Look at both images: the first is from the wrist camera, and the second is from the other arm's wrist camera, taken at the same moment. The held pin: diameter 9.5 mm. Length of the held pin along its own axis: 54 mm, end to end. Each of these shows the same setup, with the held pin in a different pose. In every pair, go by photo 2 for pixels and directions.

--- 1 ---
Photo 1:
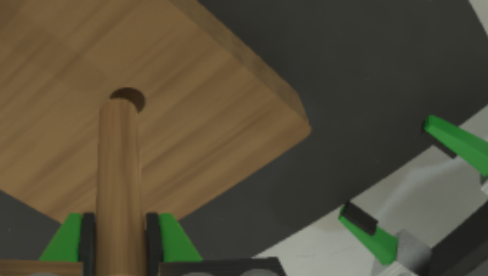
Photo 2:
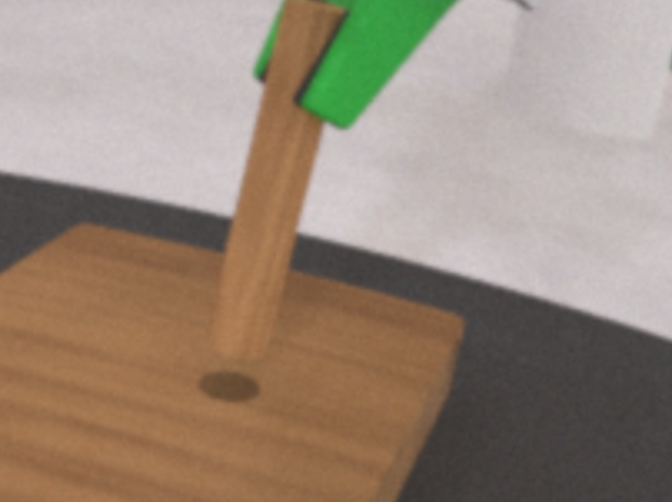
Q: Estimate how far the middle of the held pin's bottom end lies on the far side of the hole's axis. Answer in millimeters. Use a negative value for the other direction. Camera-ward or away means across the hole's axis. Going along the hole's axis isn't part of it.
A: 3
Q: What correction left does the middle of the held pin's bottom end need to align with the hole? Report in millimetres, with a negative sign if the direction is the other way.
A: 0
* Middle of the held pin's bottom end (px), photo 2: (235, 344)
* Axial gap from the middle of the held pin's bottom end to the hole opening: 6 mm

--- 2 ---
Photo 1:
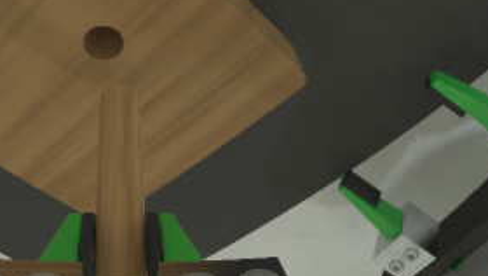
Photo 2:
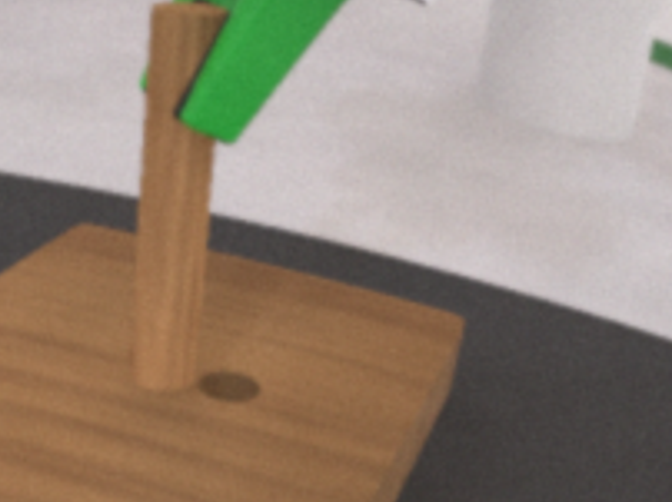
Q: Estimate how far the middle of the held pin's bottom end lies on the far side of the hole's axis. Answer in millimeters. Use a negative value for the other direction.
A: -9
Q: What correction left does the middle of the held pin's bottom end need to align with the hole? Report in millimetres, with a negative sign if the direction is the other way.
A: -10
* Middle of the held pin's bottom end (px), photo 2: (161, 374)
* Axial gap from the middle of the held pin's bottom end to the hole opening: 6 mm

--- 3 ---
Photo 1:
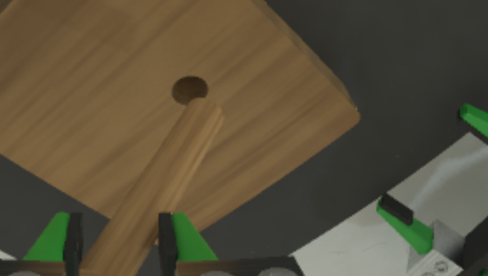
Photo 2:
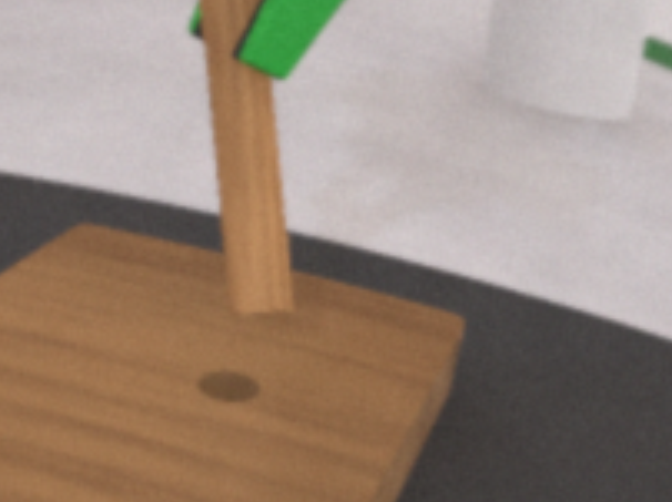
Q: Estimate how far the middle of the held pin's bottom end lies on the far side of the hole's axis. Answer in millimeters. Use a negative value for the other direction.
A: 0
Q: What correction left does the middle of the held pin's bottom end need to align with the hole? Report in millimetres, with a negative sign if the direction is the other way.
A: 4
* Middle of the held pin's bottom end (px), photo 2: (261, 313)
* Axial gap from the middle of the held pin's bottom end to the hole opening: 13 mm

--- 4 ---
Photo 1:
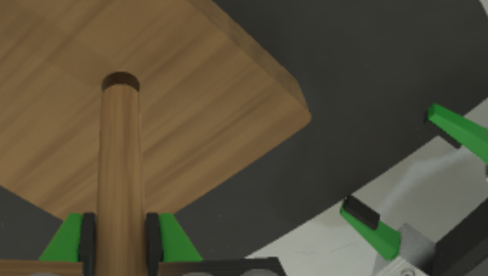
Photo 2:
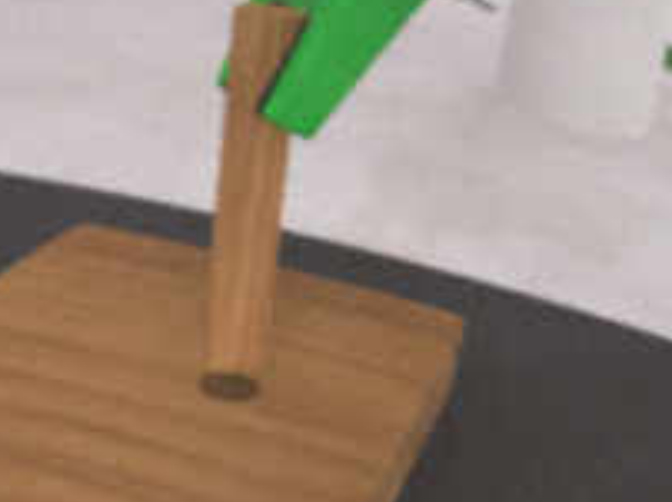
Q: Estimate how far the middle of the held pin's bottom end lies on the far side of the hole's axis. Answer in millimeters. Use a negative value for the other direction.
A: 0
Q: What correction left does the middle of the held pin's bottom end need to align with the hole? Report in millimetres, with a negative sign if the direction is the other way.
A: 0
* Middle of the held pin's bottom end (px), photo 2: (232, 358)
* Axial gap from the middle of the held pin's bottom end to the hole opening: 5 mm

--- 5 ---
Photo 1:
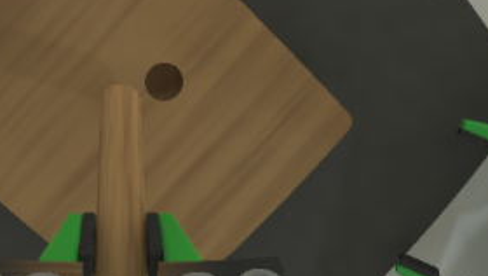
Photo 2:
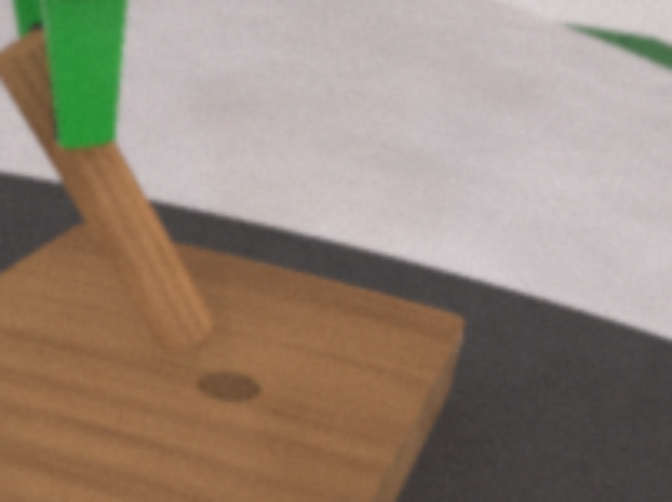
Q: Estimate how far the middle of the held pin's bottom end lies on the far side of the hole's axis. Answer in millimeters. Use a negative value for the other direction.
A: 9
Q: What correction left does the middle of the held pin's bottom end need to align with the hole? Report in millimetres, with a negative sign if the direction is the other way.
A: -8
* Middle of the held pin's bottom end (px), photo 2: (185, 330)
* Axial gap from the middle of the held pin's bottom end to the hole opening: 5 mm
